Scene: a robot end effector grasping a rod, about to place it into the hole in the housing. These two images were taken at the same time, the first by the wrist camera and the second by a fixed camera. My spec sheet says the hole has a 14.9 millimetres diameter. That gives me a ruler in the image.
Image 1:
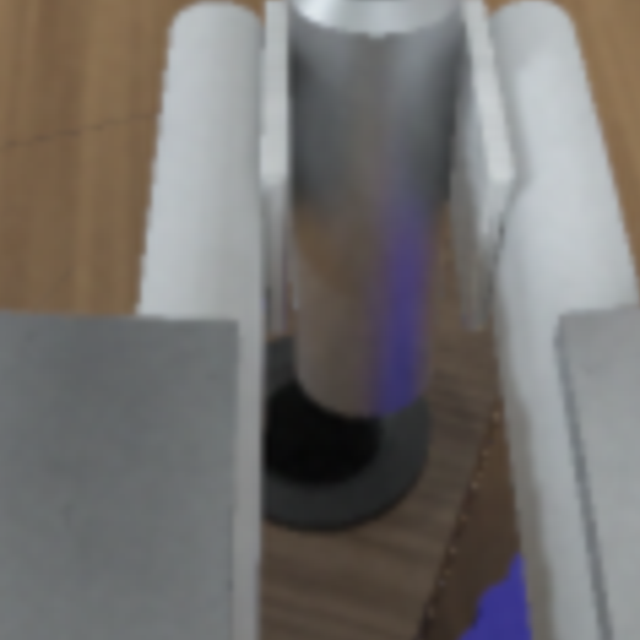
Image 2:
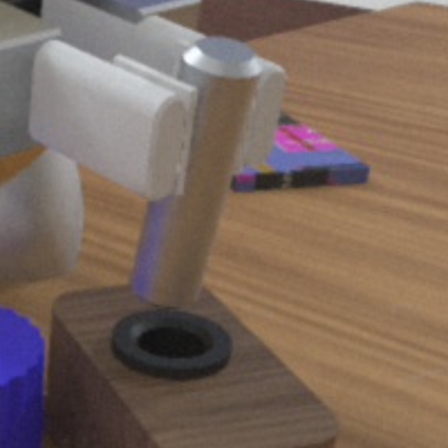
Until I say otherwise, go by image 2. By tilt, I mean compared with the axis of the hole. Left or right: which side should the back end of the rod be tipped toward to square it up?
Left
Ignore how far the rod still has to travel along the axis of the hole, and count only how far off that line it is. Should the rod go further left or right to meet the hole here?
right
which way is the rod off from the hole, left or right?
left
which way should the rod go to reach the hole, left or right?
right
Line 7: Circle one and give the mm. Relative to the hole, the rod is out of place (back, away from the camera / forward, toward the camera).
Forward, toward the camera, 3.7 mm
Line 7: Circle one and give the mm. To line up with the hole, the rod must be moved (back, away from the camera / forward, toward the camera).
Back, away from the camera, 3.7 mm
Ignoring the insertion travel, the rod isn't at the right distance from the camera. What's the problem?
It's too close to the camera.
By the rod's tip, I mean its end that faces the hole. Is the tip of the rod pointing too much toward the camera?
No
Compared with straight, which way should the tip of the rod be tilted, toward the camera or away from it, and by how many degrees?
Toward the camera, 5°
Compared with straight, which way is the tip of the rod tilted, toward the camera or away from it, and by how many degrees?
Away from the camera, 5°
